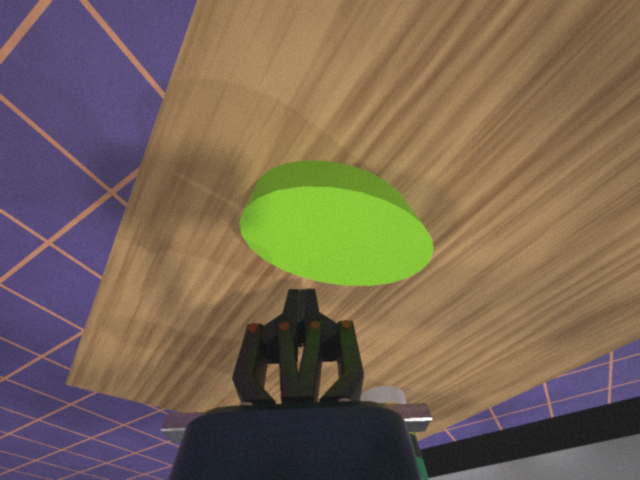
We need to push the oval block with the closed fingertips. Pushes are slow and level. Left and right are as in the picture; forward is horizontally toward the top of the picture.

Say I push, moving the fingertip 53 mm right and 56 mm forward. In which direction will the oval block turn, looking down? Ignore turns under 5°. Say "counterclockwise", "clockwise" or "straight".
counterclockwise

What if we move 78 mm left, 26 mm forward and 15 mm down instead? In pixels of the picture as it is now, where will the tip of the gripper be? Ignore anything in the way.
(169, 256)

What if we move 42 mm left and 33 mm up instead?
(215, 355)

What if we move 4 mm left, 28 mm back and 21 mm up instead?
(296, 361)

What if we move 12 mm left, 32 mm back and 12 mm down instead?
(287, 321)

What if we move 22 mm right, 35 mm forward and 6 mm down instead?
(340, 248)
